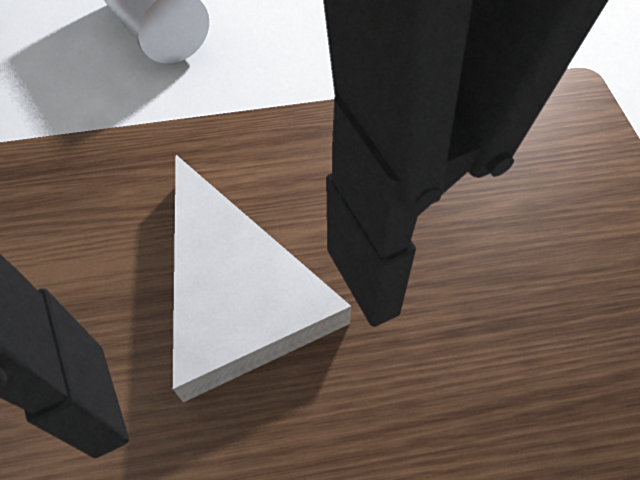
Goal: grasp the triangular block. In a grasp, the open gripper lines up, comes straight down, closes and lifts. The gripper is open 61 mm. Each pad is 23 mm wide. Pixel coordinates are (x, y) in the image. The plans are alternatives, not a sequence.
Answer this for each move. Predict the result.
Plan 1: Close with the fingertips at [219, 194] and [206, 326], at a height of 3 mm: A finger hits the triangular block on the way in.
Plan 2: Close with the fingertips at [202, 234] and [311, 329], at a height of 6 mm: A finger hits the triangular block on the way in.
